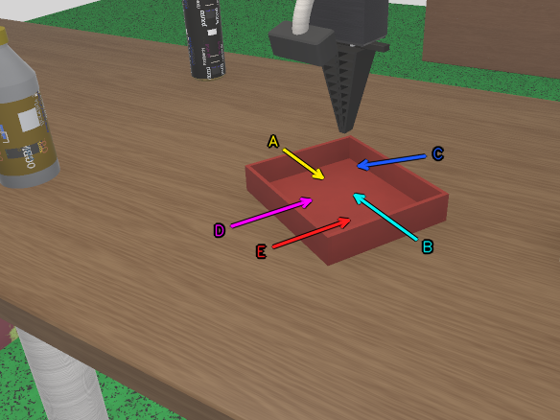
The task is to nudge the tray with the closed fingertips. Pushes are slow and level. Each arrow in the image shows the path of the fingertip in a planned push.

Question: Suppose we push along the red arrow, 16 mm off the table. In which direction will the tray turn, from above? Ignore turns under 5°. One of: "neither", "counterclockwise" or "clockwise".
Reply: counterclockwise
